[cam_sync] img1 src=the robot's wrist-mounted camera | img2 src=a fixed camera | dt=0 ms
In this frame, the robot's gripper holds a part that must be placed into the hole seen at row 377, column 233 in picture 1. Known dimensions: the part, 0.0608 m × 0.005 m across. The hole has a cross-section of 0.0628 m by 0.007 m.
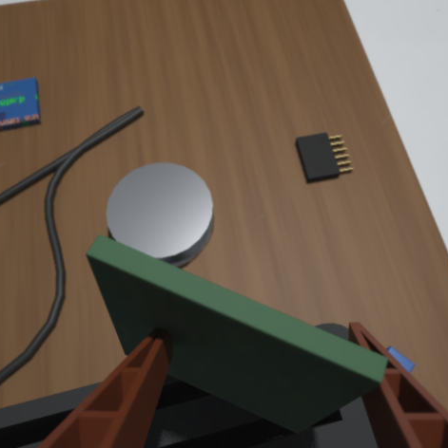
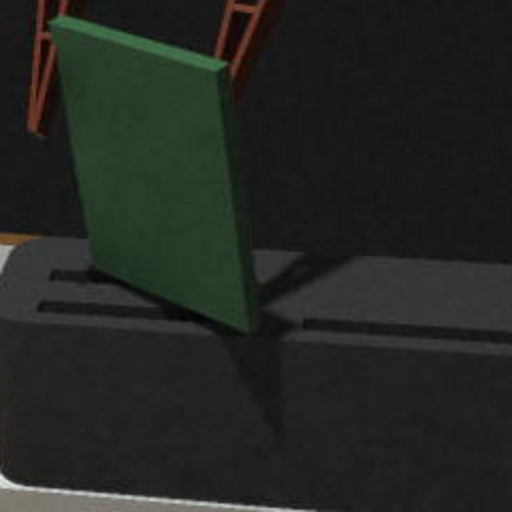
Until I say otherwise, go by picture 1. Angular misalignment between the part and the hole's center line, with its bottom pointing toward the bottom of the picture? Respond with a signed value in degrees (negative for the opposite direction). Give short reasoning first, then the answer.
Bottom at (212, 386)
50 mm back along its center line: (224, 343)
If it were straight, that would be at (200, 364)
The difference has a component of 21.4 px toward the top of the picture
At about 4.41 px/mm, that's 21.4 / 4.41 = 4.9 mm
Its top leans asin(4.9 / 50) = 6° that way, so its bottom points toward the bottom of the picture
Answer: +6

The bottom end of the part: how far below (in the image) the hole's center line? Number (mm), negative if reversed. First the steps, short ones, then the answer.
Bottom at (212, 386), hole at (233, 377)
Gap along the axis ≈ 5.0 mm
Pushed straight in, it lands at (213, 387)
Its miss has a component of 10.2 px toward the bottom of the picture
Scale that way ≈ 3.16 px/mm
Offset = 10.2 / 3.16 = 3.2 mm
Answer: +3.2

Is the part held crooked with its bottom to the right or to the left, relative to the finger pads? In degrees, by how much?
left, 8°

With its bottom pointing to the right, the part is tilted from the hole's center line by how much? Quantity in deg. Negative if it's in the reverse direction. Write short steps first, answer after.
Bottom at (212, 386)
50 mm back along its center line: (224, 343)
If it were straight, that would be at (200, 364)
The difference has a component of 22.6 px to the right
At about 4.28 px/mm, that's 22.6 / 4.28 = 5.3 mm
Its top leans asin(5.3 / 50) = 6° that way, so its bottom points to the left
Answer: -6

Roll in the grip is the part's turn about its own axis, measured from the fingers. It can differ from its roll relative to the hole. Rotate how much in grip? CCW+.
+22°

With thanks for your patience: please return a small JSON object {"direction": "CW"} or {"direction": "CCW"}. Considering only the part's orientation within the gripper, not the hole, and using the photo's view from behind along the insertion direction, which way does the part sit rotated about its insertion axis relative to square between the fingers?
{"direction": "CW"}

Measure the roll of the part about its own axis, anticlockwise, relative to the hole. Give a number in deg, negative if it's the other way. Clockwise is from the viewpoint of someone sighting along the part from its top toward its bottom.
-37

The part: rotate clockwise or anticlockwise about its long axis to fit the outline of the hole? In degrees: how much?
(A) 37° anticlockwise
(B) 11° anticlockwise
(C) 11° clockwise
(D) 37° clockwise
A
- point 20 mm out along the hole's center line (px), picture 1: (231, 369)
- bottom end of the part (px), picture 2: (174, 296)
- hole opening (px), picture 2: (148, 312)
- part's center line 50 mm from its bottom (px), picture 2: (149, 135)
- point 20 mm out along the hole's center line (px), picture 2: (148, 248)
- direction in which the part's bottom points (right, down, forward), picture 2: [0.17, 0.79, 0.59]
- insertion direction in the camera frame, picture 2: [0.04, 0.82, 0.56]
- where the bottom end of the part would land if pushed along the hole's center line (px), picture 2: (174, 311)

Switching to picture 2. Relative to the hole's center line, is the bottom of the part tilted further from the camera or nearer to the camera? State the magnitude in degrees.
further, 3°

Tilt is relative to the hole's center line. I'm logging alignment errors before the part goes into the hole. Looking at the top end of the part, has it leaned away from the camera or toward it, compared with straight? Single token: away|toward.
toward
